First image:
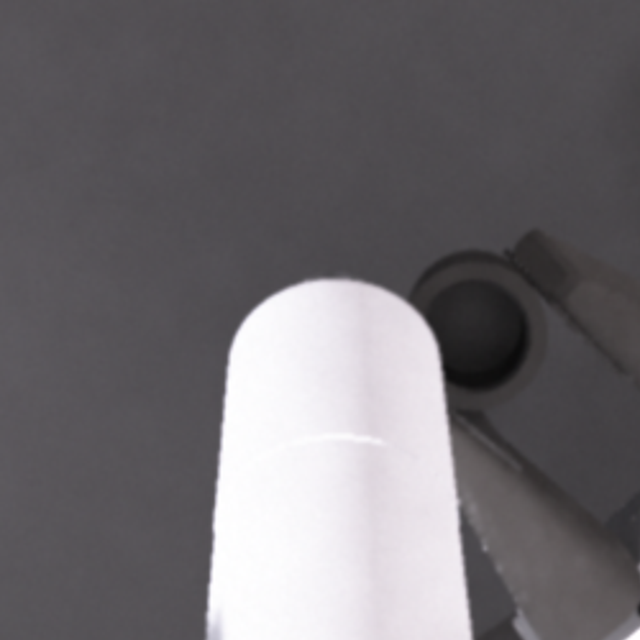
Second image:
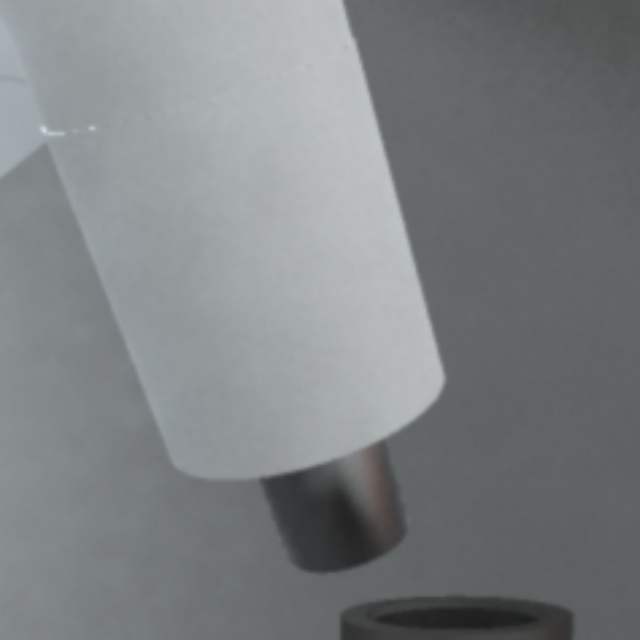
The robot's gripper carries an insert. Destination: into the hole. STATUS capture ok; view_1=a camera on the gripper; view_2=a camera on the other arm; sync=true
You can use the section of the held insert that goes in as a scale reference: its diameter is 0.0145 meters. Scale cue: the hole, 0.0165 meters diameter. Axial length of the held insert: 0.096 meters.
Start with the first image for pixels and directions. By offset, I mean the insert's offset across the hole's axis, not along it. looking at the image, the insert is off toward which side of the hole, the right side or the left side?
the left side

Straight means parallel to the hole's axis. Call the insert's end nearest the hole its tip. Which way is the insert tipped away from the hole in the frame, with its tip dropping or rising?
rising

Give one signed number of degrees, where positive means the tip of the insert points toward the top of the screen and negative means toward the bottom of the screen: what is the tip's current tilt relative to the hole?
25

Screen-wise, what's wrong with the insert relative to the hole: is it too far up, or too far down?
It's too far up on the screen.

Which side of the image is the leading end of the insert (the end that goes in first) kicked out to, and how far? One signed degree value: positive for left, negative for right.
5°
